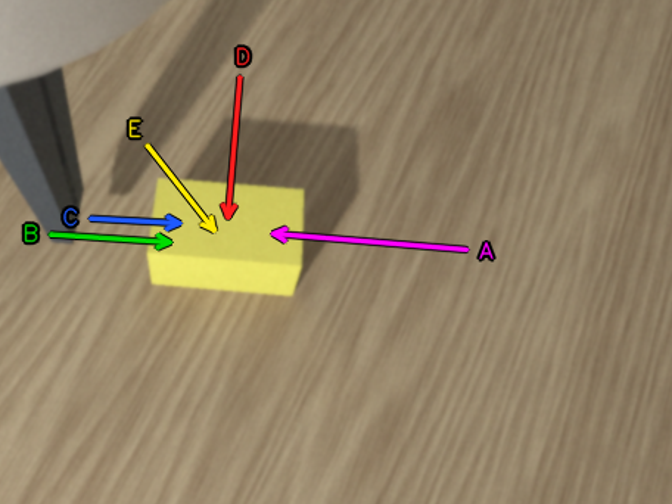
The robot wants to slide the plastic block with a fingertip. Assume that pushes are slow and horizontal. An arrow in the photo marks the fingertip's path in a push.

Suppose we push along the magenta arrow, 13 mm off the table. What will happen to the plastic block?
It slides along with almost no turn.
